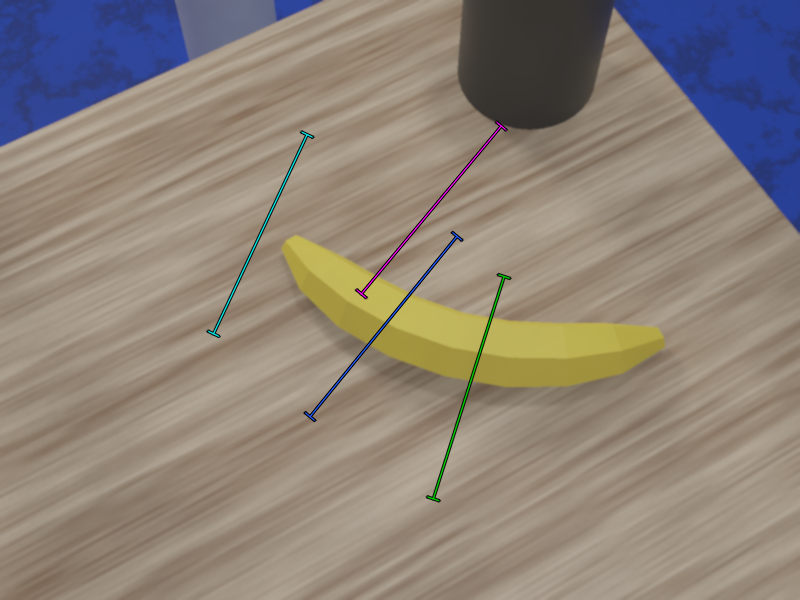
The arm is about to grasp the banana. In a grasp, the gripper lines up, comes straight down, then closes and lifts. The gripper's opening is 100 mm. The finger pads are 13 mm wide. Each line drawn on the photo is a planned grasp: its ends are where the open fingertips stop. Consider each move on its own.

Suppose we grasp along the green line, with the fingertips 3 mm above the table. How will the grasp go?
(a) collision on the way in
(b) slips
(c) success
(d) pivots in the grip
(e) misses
c

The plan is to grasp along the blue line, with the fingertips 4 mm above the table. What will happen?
It's held firmly, and lifts cleanly.
